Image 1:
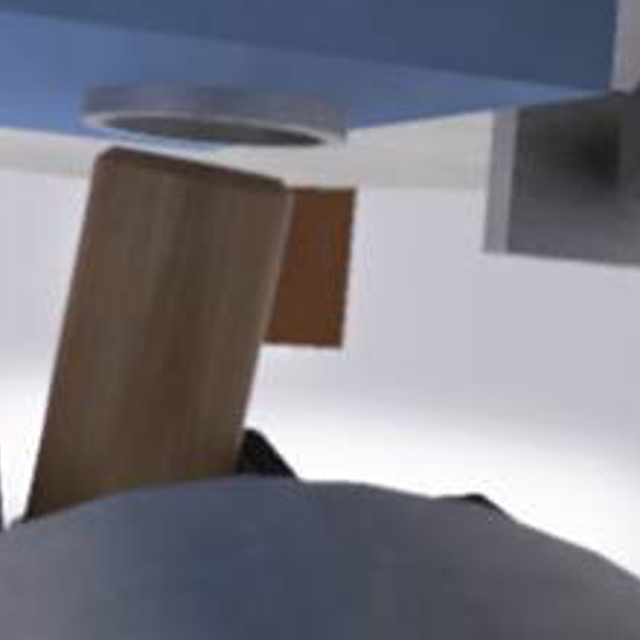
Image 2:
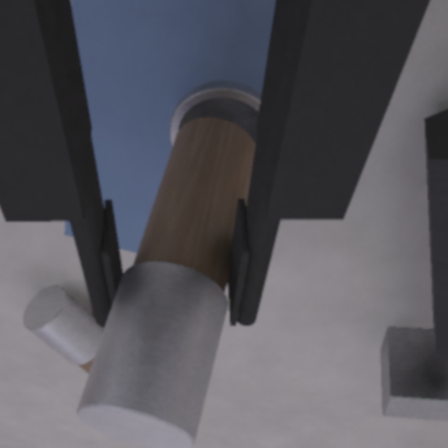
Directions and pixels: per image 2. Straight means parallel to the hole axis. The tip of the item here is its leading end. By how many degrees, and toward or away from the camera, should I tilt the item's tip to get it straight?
7 degrees, away from the camera.

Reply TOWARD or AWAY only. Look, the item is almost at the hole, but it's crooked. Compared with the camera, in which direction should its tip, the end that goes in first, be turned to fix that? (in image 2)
AWAY

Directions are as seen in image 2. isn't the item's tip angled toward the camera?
yes

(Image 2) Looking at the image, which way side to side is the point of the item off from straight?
Right

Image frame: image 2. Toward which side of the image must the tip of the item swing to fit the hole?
Left

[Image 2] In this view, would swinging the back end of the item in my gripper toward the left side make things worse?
Yes

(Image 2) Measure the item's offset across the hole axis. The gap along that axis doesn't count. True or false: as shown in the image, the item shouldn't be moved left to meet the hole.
True

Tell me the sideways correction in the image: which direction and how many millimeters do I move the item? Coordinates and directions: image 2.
Right, 2 mm

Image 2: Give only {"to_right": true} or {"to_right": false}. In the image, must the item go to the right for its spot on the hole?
{"to_right": true}
